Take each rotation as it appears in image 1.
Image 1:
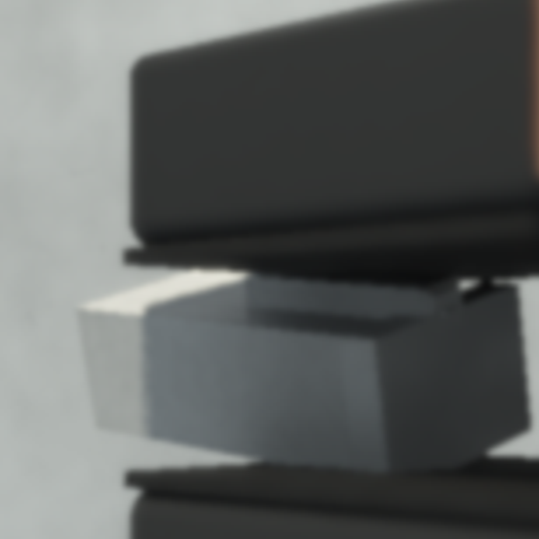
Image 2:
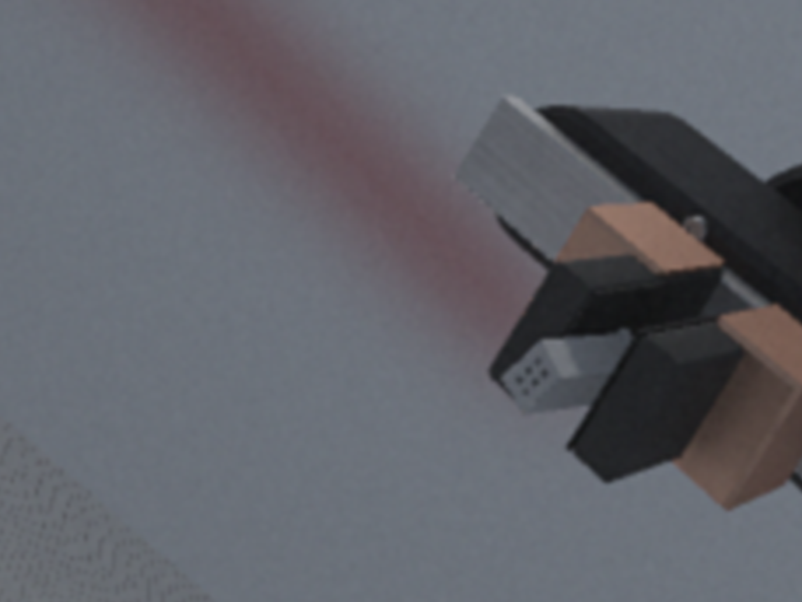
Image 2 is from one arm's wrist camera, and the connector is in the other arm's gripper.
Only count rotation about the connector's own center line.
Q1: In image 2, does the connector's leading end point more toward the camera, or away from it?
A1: Toward

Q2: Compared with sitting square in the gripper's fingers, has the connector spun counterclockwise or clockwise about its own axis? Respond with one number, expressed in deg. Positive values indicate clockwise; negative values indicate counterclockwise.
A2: -16

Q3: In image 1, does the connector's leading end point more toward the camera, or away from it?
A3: Away

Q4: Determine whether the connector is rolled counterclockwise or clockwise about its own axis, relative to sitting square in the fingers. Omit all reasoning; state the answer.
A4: Counterclockwise
